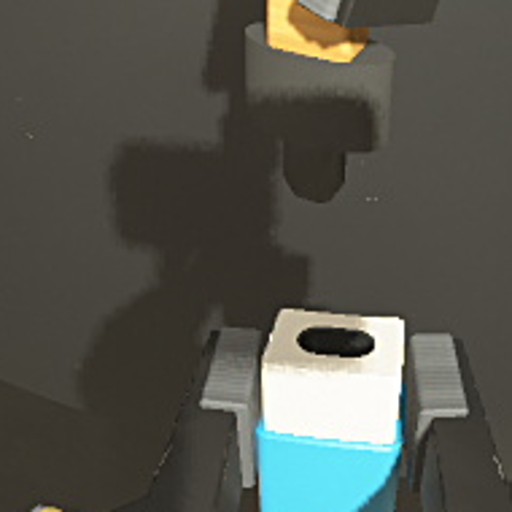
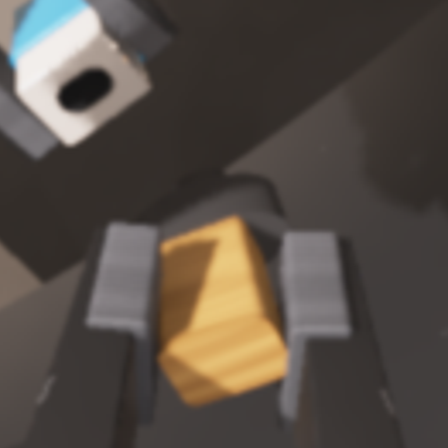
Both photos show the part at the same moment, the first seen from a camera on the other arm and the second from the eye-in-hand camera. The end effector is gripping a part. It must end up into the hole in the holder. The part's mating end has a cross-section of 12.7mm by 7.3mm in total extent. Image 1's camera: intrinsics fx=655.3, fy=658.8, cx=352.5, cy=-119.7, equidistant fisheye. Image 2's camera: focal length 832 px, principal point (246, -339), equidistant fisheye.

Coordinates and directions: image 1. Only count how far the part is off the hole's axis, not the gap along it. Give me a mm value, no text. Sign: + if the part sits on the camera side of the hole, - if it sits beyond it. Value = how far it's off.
-25.1
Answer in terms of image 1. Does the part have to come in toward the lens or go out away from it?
in
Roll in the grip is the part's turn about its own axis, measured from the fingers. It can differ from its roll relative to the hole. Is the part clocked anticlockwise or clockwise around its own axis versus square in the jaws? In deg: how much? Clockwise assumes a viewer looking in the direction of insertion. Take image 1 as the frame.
Anticlockwise, 25°
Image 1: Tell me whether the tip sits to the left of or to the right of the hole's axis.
Left
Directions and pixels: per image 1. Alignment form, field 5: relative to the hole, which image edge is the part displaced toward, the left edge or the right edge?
Left edge
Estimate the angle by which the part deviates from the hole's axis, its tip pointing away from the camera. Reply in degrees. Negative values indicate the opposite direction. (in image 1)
12
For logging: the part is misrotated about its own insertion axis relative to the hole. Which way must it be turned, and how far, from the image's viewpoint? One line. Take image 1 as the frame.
counterclockwise 15 degrees
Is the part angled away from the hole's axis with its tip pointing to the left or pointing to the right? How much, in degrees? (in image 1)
Left, 1°
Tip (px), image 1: (312, 193)
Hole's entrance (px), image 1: (336, 341)
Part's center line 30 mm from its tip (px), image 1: (316, 63)
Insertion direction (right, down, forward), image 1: [-0.04, 1.00, -0.02]
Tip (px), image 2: (199, 180)
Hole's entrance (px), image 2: (84, 90)
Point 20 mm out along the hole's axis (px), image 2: (92, 132)
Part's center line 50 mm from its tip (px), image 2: (216, 301)
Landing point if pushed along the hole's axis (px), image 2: (182, 140)
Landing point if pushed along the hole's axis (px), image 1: (311, 269)
